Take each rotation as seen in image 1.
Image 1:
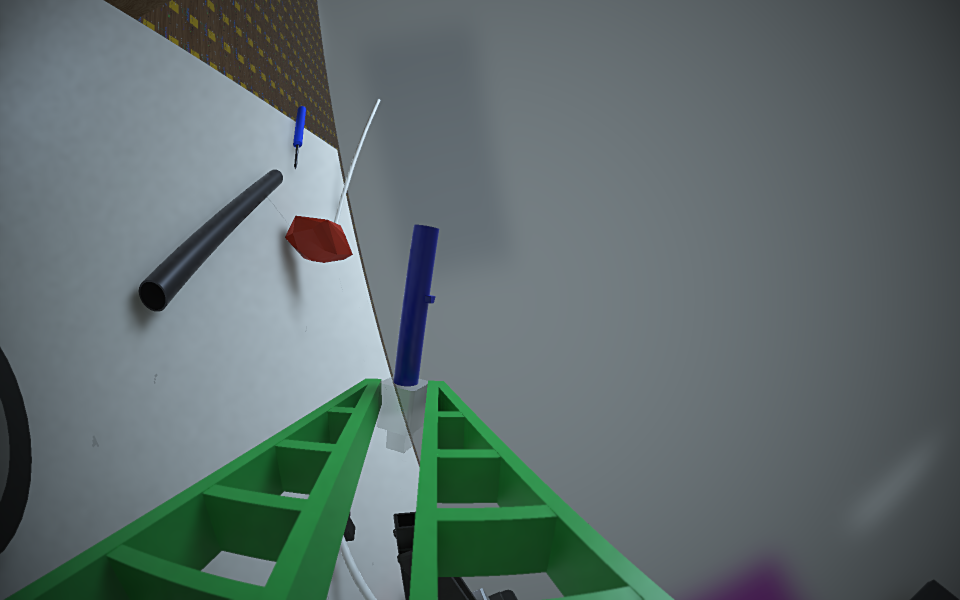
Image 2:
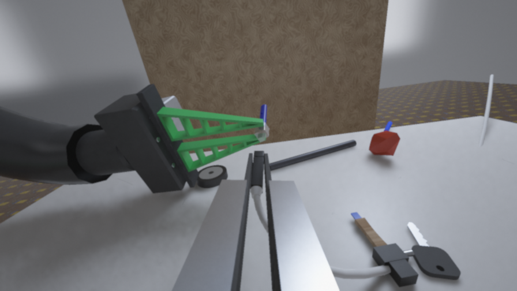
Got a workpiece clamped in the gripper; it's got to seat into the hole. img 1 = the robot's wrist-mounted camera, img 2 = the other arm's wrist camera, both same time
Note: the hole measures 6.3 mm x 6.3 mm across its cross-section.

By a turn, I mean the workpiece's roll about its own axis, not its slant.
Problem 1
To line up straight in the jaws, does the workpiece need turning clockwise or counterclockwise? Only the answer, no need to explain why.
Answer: Counterclockwise

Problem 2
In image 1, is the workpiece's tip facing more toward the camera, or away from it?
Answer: Away

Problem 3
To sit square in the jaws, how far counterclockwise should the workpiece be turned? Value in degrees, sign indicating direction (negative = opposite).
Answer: 20.7
